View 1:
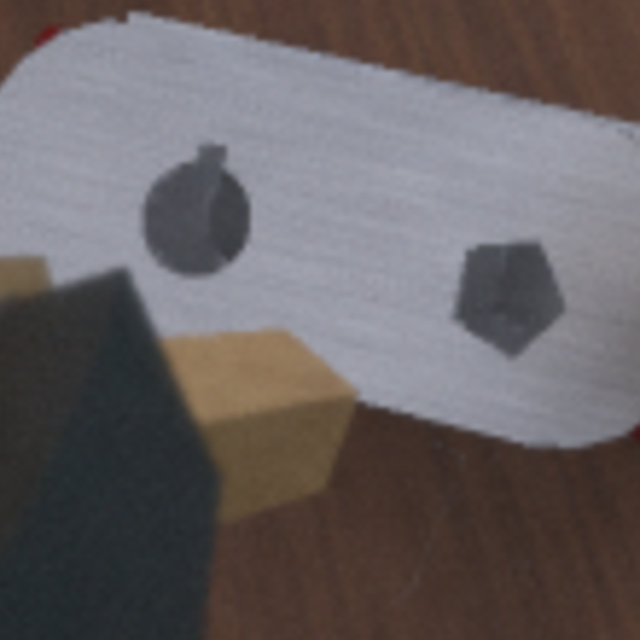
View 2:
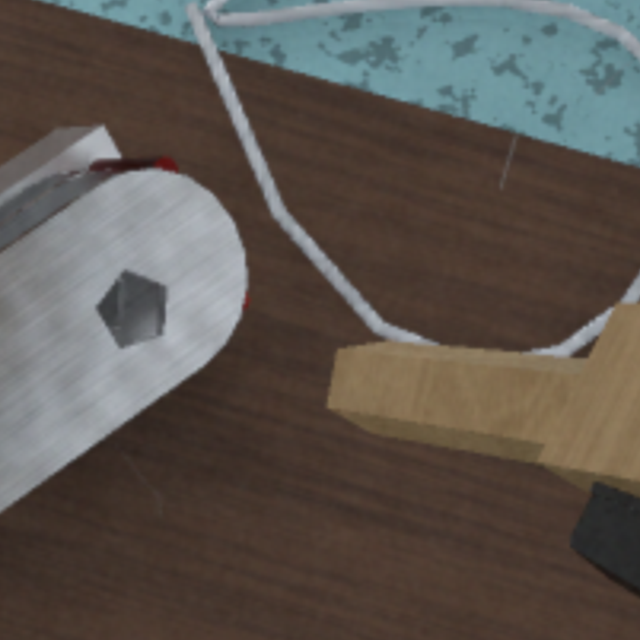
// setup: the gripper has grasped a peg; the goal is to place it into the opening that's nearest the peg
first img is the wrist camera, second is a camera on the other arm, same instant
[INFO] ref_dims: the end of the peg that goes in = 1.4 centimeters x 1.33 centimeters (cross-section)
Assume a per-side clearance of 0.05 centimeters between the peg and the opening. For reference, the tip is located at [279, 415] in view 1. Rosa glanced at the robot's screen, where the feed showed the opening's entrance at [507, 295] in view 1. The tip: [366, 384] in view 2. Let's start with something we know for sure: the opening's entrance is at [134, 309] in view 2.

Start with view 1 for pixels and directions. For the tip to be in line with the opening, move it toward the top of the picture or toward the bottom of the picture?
up
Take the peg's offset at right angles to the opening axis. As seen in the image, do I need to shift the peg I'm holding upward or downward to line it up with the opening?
upward
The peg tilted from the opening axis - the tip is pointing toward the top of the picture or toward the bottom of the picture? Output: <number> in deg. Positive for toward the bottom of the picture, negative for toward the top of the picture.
2
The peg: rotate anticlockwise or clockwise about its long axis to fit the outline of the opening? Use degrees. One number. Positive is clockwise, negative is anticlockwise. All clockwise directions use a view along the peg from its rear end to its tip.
29
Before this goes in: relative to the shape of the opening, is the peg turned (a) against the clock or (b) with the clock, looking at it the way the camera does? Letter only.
a
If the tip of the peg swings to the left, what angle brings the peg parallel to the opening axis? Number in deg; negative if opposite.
-1
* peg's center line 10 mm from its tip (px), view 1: [240, 423]
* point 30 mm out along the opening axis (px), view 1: [446, 306]
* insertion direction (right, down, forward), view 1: [0.16, 0.16, 0.97]
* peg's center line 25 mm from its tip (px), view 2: [457, 397]
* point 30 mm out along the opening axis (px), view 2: [202, 320]
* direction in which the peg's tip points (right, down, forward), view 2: [-0.36, -0.16, 0.92]
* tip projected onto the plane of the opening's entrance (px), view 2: [152, 341]
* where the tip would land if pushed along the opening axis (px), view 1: [493, 352]
